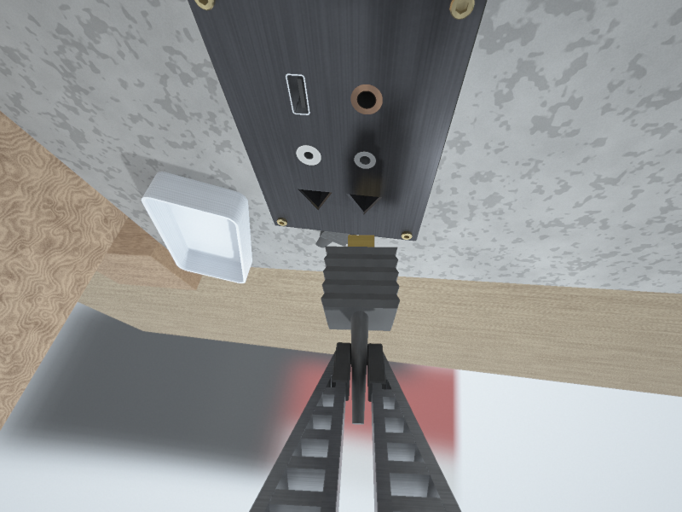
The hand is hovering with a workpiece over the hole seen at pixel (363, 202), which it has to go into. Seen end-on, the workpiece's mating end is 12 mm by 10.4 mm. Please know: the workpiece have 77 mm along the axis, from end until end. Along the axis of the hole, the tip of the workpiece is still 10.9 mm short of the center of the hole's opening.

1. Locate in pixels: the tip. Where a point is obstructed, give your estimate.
(361, 239)

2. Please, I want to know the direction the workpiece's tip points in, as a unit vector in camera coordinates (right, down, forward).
[0.04, -0.88, 0.48]

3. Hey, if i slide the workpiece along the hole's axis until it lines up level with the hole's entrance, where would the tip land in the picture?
(364, 220)

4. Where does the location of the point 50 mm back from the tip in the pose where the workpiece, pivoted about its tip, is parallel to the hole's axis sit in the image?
(344, 345)

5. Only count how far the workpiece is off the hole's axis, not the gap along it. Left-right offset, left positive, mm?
-1 mm

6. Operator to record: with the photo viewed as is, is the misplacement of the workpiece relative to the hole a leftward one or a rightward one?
Rightward

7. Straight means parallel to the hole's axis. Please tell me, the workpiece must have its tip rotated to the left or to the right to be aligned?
To the right.

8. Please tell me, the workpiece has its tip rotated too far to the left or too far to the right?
Too far to the left.

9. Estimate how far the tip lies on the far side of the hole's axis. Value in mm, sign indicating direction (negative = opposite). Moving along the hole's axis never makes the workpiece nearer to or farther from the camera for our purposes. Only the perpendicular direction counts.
13

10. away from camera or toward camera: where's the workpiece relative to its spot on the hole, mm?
away from camera, 13 mm

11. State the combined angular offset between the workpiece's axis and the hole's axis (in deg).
6.8 degrees
